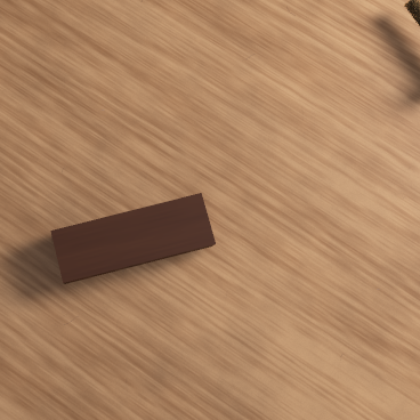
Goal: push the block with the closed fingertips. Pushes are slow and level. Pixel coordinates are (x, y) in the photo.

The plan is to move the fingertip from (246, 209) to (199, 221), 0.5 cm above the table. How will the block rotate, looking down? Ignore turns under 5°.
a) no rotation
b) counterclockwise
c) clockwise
a

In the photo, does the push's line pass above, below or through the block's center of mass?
Through it

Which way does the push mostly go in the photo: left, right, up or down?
left
